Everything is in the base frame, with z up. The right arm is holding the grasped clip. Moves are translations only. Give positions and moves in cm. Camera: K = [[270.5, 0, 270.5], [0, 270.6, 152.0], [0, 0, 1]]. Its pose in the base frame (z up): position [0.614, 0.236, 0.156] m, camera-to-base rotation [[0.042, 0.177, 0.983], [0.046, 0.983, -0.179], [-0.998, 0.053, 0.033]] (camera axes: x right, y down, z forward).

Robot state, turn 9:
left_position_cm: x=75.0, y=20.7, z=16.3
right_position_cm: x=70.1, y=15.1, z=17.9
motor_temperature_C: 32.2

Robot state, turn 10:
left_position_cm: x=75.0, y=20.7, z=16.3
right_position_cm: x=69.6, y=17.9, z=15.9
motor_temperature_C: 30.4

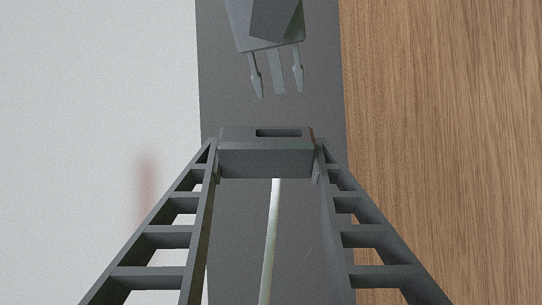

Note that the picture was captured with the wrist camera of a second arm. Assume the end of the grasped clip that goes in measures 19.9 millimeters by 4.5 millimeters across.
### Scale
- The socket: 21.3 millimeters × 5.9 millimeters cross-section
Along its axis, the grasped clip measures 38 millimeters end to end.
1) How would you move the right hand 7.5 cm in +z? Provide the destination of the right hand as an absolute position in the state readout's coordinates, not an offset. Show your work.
Now at x=69.6, y=17.9, z=15.9
Move by x=0.0, y=0.0, z=7.5
x: 69.6 + 0.0 = 69.6
y: 17.9 + 0.0 = 17.9
z: 15.9 + 7.5 = 23.4
Answer: x=69.6, y=17.9, z=23.4

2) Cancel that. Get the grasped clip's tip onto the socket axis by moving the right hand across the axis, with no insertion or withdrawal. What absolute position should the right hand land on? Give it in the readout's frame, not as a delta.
x=69.8, y=17.7, z=15.9

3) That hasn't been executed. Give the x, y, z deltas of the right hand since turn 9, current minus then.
x=-0.5, y=2.8, z=-2.0
